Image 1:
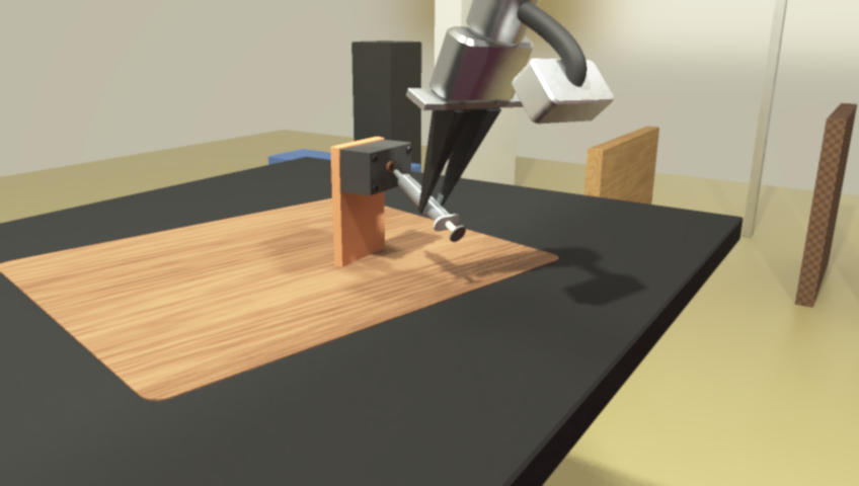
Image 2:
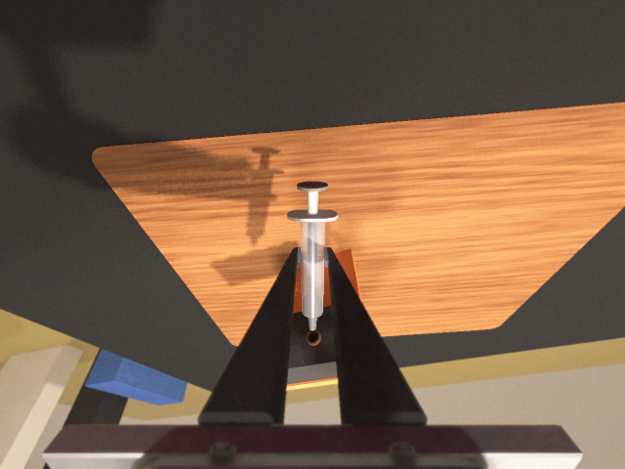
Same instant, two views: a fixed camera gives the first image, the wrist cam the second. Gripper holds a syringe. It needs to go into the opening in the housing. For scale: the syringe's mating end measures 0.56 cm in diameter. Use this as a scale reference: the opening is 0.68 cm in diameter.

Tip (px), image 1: (395, 171)
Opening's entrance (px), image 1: (391, 167)
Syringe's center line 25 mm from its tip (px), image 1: (412, 188)
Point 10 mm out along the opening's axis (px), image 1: (401, 168)
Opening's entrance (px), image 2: (312, 336)
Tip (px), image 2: (312, 327)
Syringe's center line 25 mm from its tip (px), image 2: (312, 294)
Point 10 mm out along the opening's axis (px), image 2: (307, 330)
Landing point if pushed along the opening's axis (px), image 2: (315, 331)
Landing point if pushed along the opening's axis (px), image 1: (390, 171)

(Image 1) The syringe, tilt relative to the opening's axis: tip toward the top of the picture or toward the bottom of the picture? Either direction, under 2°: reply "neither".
Up

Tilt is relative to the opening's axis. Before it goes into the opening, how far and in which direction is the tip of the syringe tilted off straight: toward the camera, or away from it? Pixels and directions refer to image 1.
13.4° away from the camera

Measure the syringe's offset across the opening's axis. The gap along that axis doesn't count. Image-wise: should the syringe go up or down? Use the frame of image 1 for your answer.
Up

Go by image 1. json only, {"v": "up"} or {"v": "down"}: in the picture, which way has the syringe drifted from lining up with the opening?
{"v": "down"}

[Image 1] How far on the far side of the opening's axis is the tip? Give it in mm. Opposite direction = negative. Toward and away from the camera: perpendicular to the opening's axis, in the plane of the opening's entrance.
-0.9
